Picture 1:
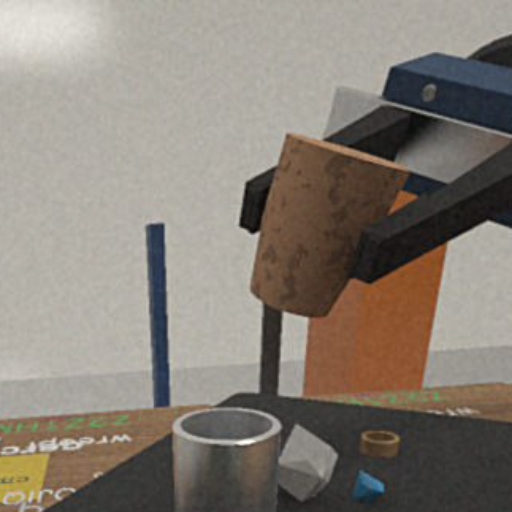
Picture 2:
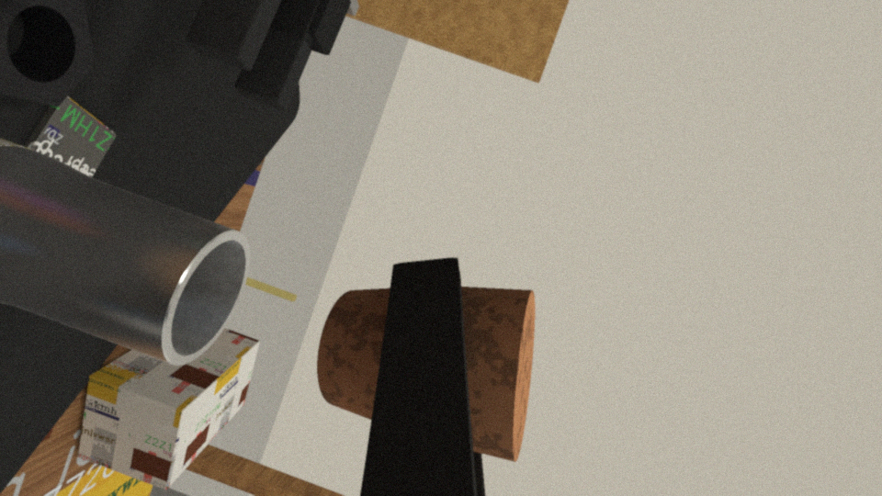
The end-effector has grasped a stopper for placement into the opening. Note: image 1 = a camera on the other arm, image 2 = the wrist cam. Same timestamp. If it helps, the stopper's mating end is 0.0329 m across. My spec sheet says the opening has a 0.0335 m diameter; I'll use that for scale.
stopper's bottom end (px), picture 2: (346, 346)
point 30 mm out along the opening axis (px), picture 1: (227, 339)
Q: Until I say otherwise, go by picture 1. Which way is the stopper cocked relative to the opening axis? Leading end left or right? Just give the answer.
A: left
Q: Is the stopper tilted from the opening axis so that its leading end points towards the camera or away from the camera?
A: away
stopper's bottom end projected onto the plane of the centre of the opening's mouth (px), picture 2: (179, 285)
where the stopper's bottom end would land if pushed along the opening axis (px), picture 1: (280, 424)
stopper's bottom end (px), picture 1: (288, 299)
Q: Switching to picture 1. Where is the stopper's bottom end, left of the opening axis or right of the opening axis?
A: right
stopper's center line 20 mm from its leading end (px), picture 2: (428, 358)
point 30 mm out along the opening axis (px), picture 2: (313, 334)
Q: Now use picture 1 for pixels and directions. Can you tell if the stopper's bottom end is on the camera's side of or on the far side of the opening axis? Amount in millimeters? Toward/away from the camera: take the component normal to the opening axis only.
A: 0.2 mm to the camera's side
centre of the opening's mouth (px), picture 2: (212, 297)
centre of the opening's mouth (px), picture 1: (226, 423)
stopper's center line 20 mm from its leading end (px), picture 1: (314, 234)
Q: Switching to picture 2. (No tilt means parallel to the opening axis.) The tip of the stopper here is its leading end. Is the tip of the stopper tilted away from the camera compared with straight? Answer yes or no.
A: yes
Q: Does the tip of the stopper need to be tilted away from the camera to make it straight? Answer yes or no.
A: no
